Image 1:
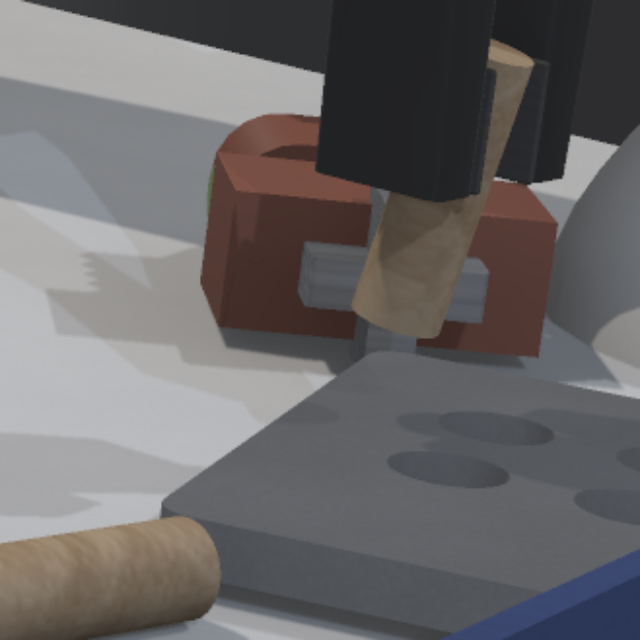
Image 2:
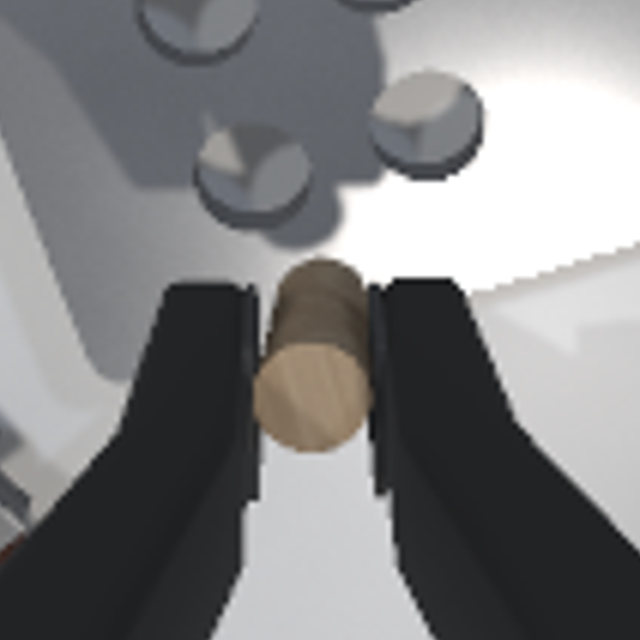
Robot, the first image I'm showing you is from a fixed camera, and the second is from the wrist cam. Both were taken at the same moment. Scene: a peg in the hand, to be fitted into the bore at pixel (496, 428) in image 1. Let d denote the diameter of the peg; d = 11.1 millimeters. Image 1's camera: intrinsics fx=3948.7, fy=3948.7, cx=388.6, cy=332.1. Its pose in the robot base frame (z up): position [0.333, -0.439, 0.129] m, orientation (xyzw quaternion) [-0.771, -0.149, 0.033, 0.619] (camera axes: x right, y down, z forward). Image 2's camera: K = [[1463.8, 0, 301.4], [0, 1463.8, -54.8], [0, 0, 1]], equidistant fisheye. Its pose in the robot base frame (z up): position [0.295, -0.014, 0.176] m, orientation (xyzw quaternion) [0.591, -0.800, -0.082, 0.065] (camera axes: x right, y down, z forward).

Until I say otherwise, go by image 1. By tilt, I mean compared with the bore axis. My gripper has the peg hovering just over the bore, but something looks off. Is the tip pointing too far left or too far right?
Too far left.
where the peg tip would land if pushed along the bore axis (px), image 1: (381, 415)
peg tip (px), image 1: (395, 318)

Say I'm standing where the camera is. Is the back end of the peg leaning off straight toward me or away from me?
Toward

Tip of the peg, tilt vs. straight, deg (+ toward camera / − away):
-3°
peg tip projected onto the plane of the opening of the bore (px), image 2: (320, 261)
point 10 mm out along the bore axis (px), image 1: (507, 347)
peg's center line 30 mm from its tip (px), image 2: (313, 383)
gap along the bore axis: 12.0 mm
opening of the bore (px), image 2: (252, 178)
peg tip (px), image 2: (322, 303)
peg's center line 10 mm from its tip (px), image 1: (421, 242)

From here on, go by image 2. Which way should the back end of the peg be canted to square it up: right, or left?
It should be canted right.

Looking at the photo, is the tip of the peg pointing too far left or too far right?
It's pointing too far right.

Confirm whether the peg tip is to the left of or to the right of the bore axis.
right
